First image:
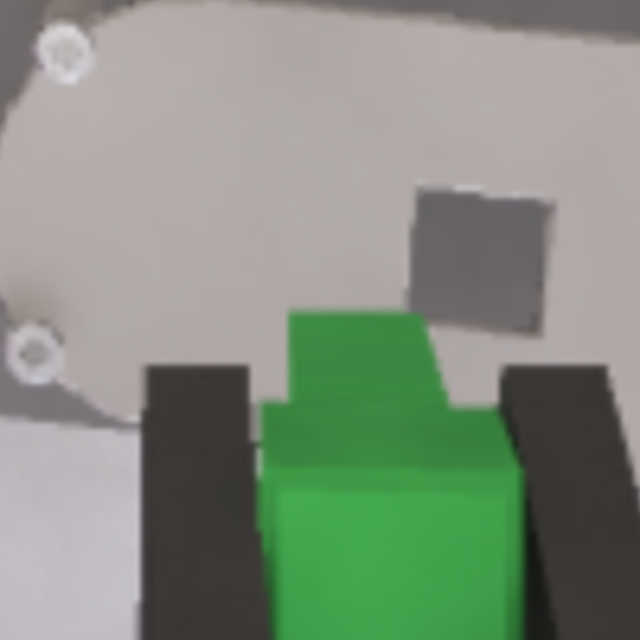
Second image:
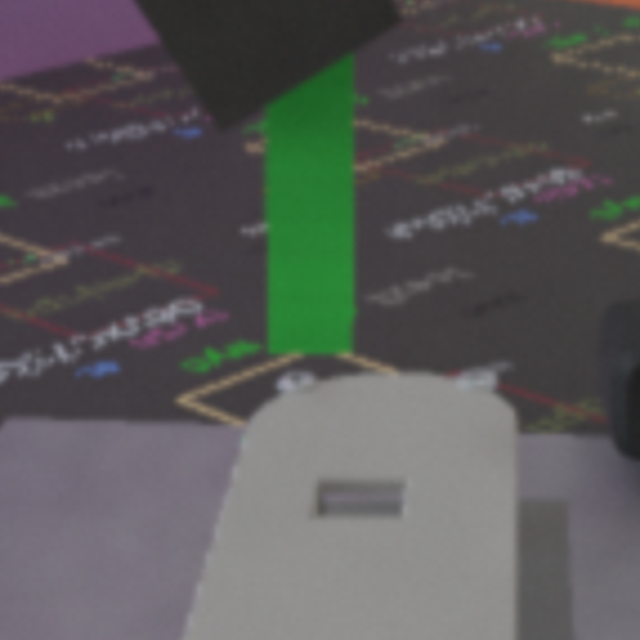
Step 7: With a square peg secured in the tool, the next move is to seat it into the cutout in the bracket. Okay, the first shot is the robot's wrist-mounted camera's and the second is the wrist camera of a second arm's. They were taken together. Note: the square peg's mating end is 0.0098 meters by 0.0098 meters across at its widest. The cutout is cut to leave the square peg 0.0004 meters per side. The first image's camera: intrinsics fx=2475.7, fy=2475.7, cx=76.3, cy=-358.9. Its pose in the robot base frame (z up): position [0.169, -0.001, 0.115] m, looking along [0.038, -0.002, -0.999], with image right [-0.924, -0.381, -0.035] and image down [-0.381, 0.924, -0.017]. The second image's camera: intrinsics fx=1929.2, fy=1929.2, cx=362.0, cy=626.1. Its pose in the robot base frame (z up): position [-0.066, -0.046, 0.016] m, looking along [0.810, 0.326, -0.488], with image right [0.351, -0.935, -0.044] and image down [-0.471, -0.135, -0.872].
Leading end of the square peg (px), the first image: [354, 379]
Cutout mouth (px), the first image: [478, 261]
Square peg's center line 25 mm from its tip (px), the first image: [369, 470]
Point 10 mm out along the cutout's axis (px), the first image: [495, 292]
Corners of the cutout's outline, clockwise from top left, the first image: [418, 187], [552, 202], [538, 335], [405, 320]
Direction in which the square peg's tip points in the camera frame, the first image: [0.07, 0.07, 0.99]
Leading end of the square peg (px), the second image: [310, 339]
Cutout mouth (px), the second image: [360, 496]
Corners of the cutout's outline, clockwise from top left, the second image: [320, 478], [406, 477], [402, 516], [312, 516]
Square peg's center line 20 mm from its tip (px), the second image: [309, 173]
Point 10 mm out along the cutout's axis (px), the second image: [356, 419]
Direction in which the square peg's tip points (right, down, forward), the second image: [-0.01, 0.89, 0.45]
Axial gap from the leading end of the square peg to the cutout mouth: 16 mm
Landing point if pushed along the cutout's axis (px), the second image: [317, 461]
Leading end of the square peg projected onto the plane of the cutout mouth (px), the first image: [339, 322]
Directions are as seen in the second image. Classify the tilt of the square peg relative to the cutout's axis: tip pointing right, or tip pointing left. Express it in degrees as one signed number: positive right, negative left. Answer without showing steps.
-3
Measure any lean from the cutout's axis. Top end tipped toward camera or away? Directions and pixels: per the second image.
away
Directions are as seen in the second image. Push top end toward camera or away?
toward
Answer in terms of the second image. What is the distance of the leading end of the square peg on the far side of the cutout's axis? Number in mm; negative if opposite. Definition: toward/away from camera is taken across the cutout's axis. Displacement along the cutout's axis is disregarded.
+11
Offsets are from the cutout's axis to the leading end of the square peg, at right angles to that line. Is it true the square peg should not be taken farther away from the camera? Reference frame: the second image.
Yes
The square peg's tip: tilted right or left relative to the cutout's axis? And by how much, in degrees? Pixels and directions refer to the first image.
2° right
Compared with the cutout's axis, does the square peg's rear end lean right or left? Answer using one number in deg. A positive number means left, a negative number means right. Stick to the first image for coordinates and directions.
+2
